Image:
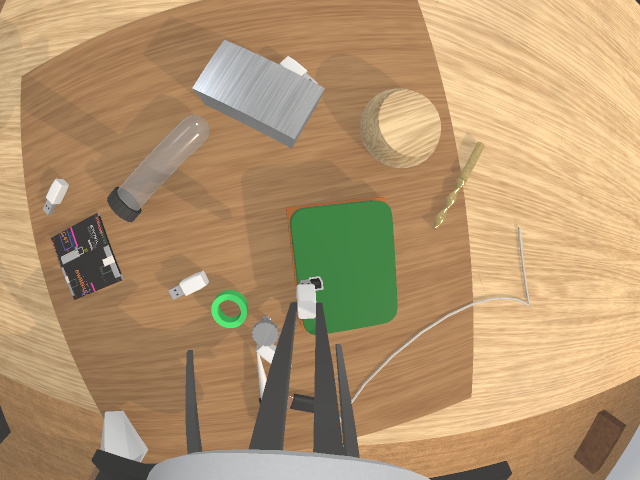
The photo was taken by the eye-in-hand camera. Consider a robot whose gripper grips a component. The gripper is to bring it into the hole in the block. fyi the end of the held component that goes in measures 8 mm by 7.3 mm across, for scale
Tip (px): [305, 284]
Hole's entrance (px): [315, 283]
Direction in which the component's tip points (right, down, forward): [-0.07, -0.32, 0.94]
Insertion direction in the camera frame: [-0.13, -0.14, 0.98]
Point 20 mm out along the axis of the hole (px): [319, 292]
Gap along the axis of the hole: 13.4 mm
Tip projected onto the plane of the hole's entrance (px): [303, 279]
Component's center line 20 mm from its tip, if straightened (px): [308, 294]
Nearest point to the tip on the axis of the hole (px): [317, 289]

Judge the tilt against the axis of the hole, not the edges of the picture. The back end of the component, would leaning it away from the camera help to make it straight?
No

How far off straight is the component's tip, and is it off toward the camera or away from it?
9°, toward the camera

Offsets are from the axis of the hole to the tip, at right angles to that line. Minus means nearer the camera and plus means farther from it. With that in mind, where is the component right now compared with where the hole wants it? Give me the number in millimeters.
-6.0 mm

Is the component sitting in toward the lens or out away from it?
in

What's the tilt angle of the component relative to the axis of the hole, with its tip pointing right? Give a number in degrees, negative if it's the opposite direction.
7

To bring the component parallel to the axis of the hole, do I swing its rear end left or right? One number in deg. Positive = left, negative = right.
-7
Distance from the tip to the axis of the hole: 8.7 mm
